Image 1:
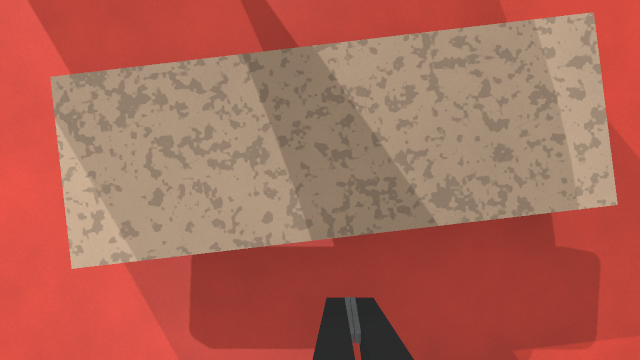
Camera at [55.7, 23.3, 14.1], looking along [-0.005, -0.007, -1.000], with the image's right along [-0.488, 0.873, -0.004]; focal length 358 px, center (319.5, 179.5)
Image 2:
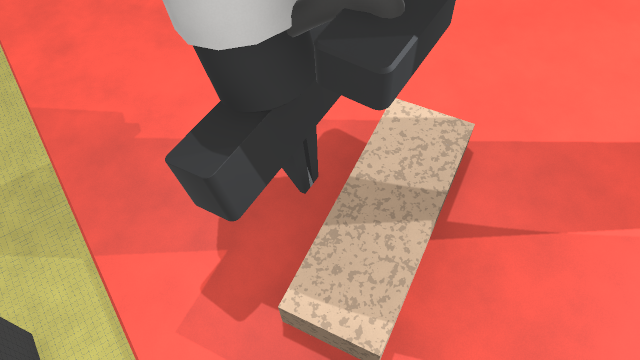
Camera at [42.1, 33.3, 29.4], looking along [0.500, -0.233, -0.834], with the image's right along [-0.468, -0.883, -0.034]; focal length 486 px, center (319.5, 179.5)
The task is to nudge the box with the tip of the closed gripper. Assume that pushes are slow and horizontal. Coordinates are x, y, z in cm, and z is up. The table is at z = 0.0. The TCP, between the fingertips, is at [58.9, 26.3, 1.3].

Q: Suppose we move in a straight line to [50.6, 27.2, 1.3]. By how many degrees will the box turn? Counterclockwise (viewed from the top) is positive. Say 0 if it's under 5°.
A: 22
